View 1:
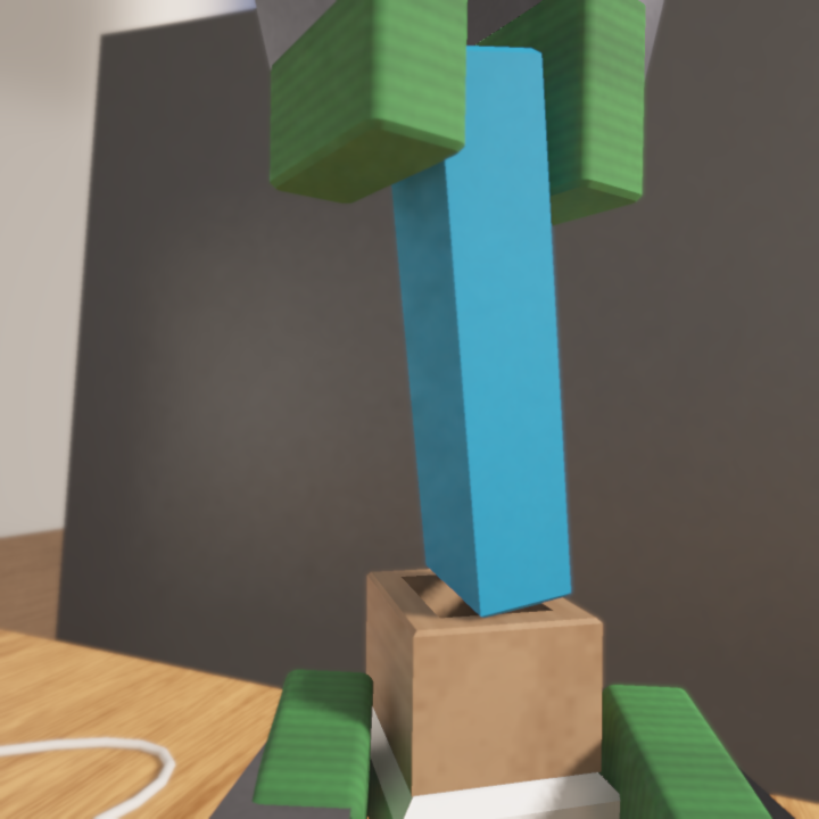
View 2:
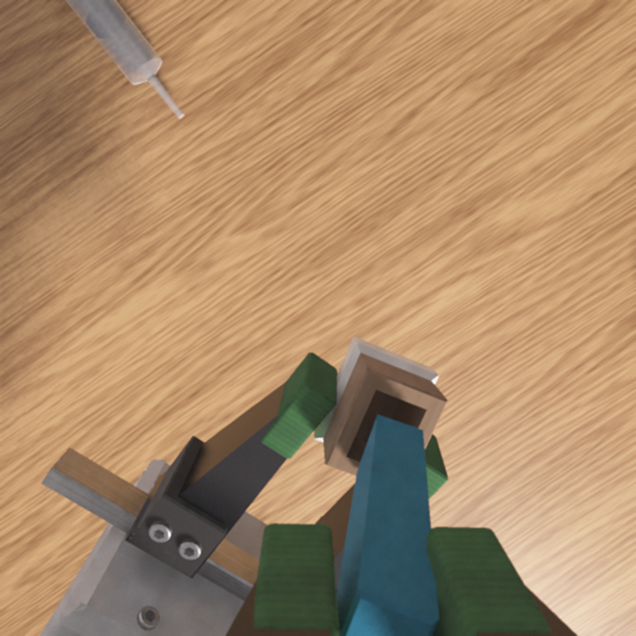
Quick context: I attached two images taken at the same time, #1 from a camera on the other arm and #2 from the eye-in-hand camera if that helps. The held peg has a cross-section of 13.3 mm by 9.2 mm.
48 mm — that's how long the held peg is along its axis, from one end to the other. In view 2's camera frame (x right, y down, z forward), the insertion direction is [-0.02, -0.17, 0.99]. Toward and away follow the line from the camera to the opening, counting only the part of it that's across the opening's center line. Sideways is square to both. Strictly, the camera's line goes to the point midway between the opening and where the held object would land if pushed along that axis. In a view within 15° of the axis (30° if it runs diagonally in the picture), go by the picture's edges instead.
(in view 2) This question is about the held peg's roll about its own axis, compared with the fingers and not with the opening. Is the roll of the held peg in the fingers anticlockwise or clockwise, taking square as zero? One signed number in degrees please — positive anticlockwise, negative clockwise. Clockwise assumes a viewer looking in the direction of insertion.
-14.7
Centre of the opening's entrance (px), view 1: (470, 592)
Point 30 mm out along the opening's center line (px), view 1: (473, 298)
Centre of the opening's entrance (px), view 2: (386, 433)
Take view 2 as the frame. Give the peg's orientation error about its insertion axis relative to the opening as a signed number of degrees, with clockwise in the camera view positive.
-5.5°
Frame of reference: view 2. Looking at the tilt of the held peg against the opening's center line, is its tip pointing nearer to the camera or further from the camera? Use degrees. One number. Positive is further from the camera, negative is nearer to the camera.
-0.1
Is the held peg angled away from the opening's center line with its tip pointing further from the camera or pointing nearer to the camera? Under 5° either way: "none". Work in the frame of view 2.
none
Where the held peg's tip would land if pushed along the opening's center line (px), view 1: (493, 598)
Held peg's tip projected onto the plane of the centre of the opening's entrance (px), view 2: (388, 447)
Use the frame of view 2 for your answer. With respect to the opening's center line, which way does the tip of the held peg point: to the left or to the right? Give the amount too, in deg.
10.8° right
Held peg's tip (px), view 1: (493, 583)
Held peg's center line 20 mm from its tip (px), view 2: (386, 509)
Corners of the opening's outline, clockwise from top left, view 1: (400, 576), (494, 571), (553, 610), (439, 618)
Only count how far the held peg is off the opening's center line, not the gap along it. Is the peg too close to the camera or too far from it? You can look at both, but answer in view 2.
Too far
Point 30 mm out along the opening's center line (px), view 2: (417, 513)
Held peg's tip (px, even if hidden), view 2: (389, 450)
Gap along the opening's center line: 1.5 mm
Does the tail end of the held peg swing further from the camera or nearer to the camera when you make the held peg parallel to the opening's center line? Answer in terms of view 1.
Further
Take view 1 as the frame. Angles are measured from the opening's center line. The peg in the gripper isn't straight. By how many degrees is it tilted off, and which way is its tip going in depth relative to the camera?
9.8°, tip away from the camera
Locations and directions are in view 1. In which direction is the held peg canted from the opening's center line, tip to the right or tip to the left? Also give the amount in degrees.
4.7° right
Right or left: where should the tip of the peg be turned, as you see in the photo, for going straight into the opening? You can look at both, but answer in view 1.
left
